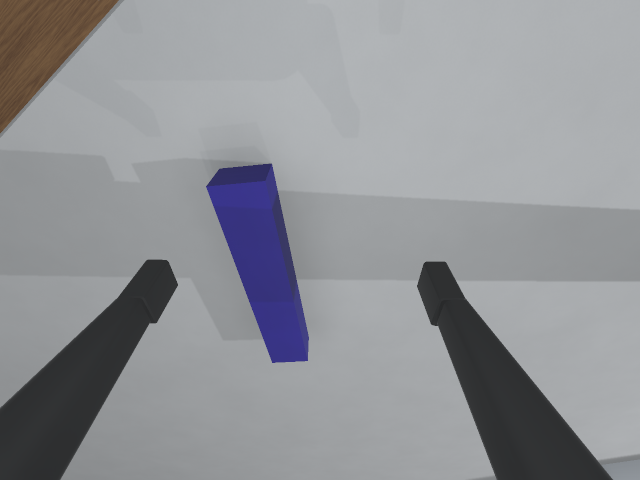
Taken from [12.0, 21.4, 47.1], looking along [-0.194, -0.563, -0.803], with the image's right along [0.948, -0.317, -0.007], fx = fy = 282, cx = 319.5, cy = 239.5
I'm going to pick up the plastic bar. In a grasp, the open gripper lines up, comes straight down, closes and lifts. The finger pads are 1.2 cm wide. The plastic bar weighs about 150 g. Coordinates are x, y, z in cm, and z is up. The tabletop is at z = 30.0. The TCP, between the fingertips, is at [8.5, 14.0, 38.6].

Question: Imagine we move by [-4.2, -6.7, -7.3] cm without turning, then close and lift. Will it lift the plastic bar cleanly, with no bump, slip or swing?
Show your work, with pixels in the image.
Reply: Open fingertips: [220, 280] and [350, 281]
Their height above the table: 1.3 cm
Way in: clear.
The fingers overlap it by 1.3 cm from their tips.
Width at the pads: 3.4 cm
Once gripped, the pads press on it head-on.
Weight: about 150 g
Center of mass: [272, 283], 0.3 cm horizontally from the middle of where it's gripped
The pads can hold that.
Answer: Yes

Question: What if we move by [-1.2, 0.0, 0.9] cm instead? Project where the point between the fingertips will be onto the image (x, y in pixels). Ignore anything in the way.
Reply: [266, 296]

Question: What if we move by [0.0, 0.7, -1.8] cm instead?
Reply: [294, 235]

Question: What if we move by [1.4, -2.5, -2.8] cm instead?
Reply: [342, 263]

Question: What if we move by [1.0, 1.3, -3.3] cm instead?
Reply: [312, 201]
